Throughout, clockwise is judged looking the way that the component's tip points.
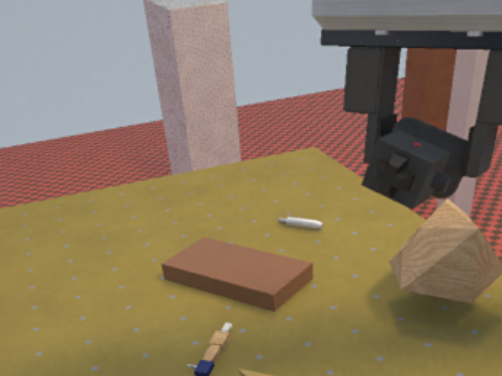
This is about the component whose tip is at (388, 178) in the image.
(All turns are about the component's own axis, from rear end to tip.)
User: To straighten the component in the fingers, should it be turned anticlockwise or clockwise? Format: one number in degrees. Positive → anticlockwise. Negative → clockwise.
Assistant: -16
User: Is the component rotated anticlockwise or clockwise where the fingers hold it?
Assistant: Anticlockwise
